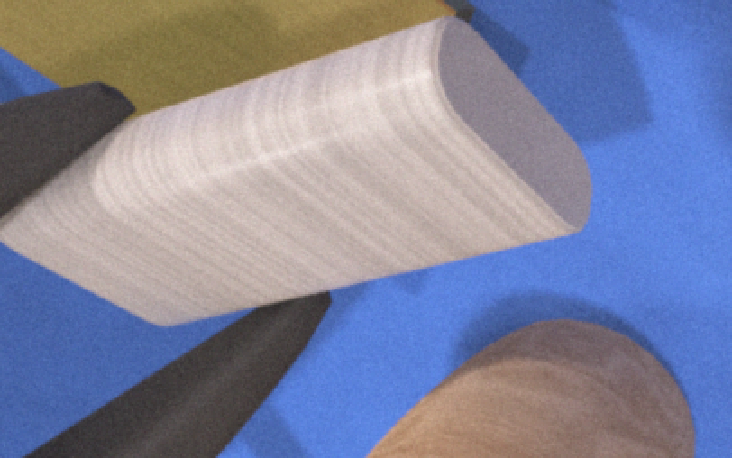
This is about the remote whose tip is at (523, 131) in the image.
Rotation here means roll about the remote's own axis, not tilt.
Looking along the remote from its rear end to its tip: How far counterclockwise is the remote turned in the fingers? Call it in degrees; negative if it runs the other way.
-11.8
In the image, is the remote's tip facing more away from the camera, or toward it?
toward
